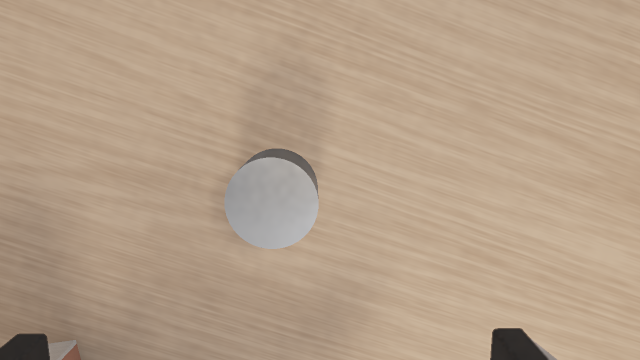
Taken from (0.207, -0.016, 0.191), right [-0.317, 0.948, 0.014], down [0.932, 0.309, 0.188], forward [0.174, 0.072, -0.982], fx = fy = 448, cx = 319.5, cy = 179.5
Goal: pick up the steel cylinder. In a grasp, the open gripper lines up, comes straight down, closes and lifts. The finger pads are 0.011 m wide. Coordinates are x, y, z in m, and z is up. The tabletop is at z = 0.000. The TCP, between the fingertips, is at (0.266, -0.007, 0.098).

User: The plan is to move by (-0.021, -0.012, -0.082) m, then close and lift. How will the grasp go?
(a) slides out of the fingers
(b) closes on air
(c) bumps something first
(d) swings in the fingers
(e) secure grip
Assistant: e

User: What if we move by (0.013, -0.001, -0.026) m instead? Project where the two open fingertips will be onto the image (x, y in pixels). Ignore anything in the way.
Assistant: (88, 345) and (434, 341)

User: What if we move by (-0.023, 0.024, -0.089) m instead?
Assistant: (243, 203) and (482, 202)

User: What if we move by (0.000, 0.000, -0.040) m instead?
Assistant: (124, 286) and (441, 283)

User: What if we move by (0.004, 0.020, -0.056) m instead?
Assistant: (196, 294) and (477, 291)
